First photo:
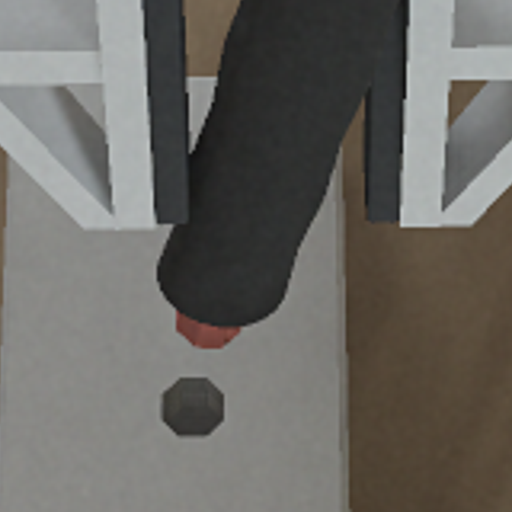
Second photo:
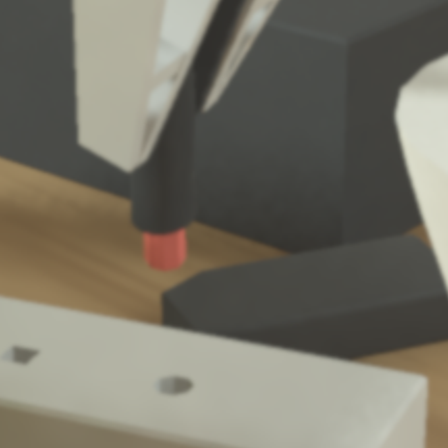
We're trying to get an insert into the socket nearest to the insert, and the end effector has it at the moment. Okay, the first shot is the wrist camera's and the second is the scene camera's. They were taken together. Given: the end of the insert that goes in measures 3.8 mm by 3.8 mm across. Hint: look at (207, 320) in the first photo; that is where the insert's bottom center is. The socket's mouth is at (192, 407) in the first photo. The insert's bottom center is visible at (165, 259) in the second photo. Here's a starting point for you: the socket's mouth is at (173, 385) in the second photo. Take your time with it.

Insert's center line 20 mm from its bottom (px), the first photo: (268, 147)
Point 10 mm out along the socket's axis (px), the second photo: (171, 298)
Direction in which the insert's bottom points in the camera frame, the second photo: [-0.01, 0.73, 0.69]
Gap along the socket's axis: 14.8 mm
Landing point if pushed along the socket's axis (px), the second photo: (168, 391)
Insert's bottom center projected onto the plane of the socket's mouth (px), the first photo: (213, 406)
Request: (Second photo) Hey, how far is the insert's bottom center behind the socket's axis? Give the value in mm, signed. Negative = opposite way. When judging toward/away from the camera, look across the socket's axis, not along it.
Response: -1.2
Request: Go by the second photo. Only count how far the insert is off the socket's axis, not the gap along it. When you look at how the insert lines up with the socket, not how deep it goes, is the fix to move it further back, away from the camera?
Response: Yes
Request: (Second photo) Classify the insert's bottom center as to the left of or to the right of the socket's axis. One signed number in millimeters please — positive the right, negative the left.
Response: -0.5
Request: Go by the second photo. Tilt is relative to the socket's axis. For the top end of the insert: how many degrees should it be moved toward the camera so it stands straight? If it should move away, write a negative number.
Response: -12°
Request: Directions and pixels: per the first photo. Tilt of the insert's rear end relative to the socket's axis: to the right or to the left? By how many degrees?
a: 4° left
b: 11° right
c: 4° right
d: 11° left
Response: b
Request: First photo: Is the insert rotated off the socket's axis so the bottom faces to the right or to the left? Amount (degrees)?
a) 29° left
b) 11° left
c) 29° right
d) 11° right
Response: b
